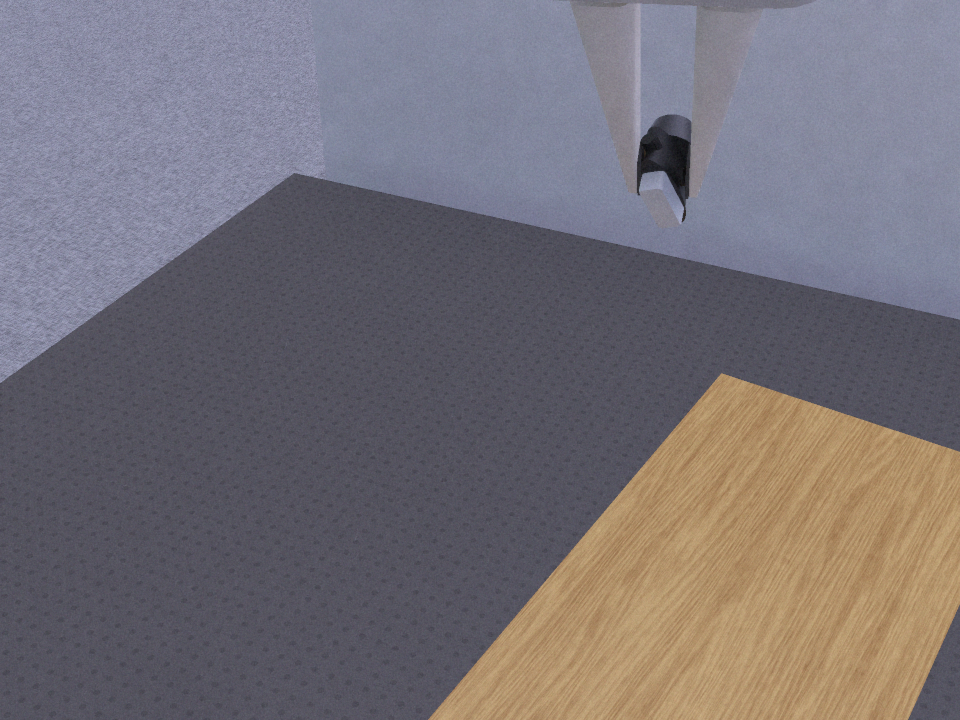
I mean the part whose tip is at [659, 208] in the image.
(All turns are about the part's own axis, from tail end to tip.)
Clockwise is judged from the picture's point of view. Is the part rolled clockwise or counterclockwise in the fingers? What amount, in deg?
21° counterclockwise

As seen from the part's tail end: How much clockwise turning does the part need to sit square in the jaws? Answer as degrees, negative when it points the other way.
-21

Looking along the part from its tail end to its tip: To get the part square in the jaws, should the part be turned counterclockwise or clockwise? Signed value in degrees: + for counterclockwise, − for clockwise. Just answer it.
+21

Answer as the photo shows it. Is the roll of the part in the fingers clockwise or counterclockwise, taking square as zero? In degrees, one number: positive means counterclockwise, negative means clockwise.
+21
